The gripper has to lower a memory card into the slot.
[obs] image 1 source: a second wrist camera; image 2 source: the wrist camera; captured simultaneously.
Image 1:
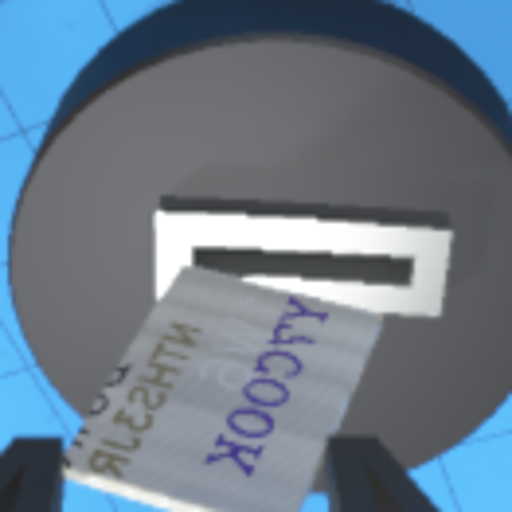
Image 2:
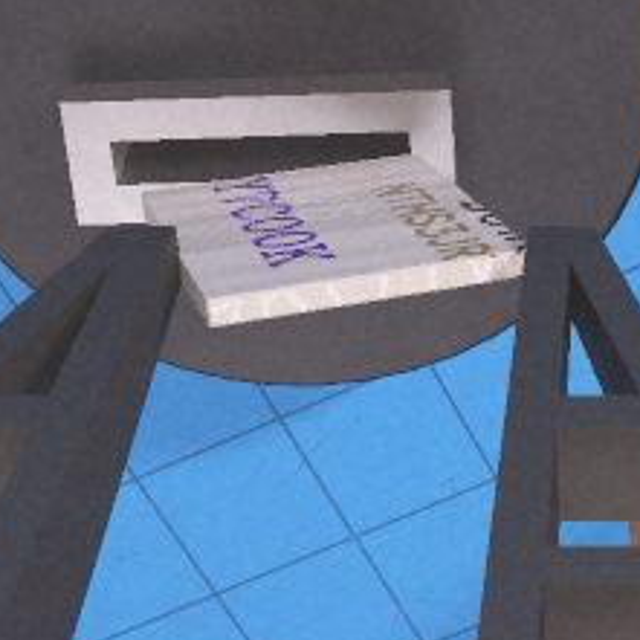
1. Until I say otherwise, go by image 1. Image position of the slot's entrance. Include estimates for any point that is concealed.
(302, 265)
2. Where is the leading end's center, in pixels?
(280, 293)
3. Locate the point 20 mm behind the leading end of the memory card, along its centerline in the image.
(215, 418)
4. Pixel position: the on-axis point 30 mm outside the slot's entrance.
(295, 426)
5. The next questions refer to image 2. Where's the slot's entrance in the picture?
(262, 158)
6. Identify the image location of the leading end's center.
(283, 183)
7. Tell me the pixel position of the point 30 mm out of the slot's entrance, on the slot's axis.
(227, 324)
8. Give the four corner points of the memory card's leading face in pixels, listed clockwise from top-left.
(140, 190), (416, 152), (418, 175), (143, 214)
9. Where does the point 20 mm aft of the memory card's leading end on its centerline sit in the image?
(336, 243)
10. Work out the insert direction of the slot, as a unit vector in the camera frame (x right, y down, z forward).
[-0.09, -0.47, 0.88]
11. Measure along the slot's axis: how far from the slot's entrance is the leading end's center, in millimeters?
5.9 mm
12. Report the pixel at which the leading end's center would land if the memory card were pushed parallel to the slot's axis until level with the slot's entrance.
(288, 154)
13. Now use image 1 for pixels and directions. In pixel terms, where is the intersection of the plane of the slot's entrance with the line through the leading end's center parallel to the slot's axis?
(282, 265)
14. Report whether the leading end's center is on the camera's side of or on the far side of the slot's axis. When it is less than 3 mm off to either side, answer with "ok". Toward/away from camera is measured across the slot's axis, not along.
ok
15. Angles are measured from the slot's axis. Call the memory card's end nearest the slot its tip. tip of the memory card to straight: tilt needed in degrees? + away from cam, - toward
+10°
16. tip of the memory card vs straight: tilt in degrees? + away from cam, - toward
-10°
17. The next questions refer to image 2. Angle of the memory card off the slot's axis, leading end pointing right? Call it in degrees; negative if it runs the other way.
-14
